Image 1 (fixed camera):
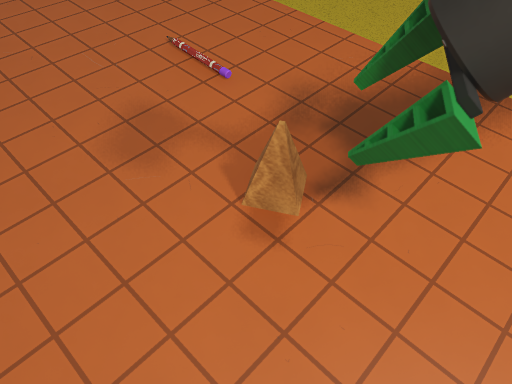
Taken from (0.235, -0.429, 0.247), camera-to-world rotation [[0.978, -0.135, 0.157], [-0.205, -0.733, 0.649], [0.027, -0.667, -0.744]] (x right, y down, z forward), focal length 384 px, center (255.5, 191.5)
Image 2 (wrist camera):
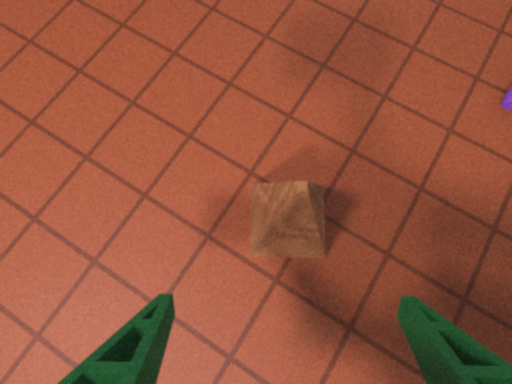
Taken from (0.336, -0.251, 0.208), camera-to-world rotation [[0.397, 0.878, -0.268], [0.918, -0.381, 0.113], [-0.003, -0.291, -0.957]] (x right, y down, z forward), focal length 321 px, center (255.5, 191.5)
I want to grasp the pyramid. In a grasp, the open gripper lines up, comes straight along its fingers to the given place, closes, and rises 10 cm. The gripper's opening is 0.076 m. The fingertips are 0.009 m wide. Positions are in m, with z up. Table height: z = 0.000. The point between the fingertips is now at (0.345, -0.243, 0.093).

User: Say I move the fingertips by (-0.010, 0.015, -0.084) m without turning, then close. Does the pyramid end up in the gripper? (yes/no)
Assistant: no

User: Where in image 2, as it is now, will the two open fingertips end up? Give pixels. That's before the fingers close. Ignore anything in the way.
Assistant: (226, 271) and (352, 272)

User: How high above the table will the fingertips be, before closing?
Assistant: 0.010 m
